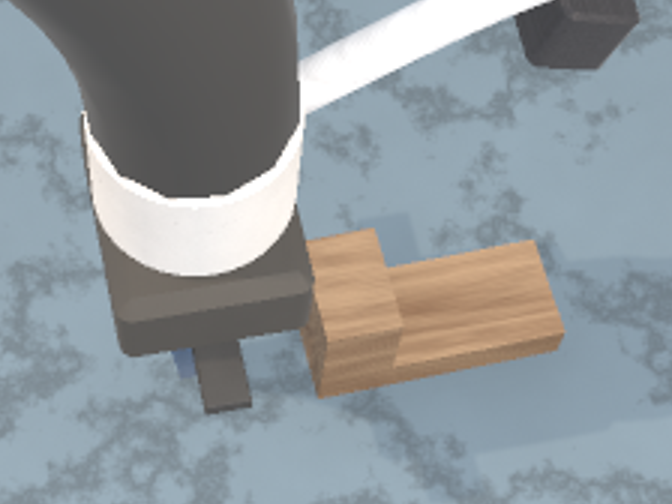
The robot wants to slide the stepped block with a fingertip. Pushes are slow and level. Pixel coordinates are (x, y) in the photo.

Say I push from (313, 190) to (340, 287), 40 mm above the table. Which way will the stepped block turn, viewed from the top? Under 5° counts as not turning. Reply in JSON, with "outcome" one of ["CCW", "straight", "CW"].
{"outcome": "CCW"}
